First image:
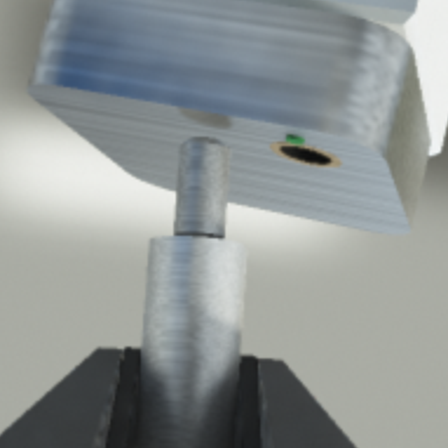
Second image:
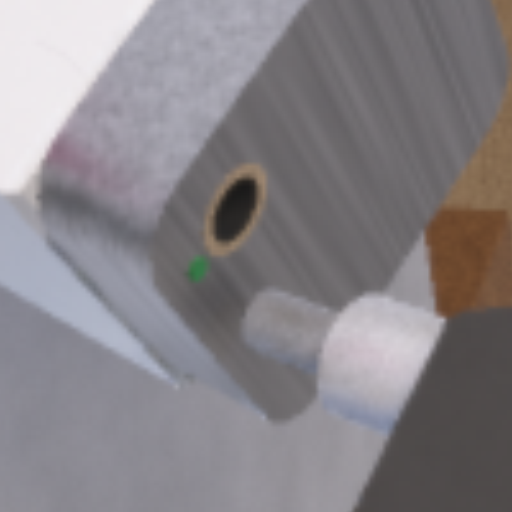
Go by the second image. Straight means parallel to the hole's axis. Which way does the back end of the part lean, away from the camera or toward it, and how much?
Toward the camera, 9 degrees.
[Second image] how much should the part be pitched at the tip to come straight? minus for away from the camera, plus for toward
+9°
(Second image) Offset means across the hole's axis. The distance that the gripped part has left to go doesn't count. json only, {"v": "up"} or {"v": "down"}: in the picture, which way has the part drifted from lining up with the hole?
{"v": "down"}
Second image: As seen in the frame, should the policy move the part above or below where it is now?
Above
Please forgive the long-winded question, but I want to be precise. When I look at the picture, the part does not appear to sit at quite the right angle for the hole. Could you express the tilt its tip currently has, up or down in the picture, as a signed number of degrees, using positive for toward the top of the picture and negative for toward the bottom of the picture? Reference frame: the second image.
-6°
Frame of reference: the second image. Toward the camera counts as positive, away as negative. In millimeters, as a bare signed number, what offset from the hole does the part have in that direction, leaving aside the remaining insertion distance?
-8.4
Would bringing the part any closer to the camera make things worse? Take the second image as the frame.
No
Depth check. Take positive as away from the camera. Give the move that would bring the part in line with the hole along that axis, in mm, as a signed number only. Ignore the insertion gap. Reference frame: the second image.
-8.4
